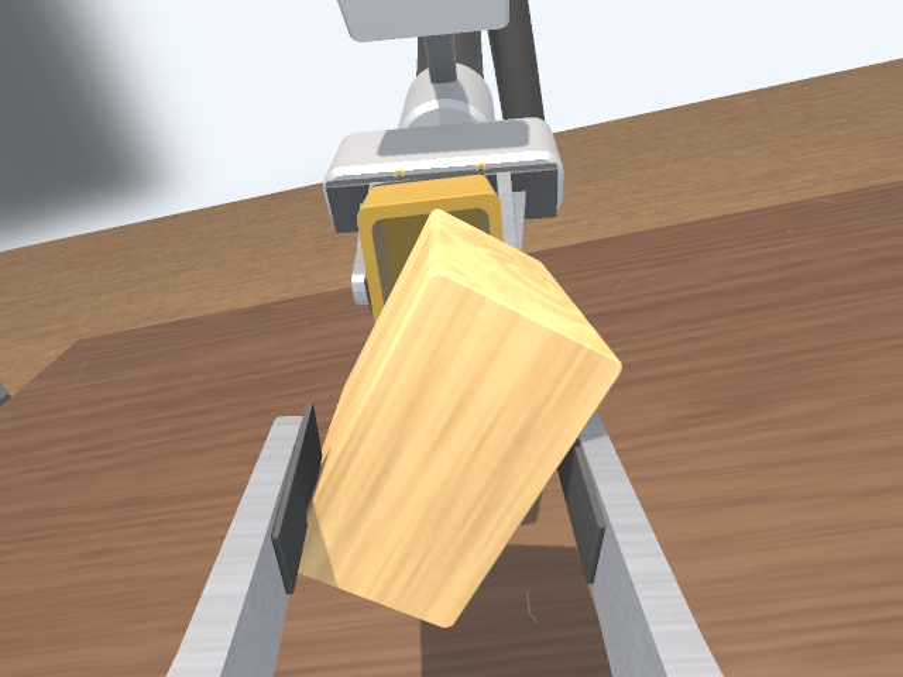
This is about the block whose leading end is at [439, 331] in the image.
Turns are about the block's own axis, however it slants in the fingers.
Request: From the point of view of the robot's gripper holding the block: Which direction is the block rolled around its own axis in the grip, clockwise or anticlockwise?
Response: Clockwise
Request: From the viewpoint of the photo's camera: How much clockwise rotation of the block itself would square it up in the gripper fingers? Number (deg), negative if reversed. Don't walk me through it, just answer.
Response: -28
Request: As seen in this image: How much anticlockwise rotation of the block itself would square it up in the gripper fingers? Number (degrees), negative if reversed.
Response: 28
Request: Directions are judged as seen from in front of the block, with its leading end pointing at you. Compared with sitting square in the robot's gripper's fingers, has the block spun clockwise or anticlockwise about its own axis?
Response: Anticlockwise
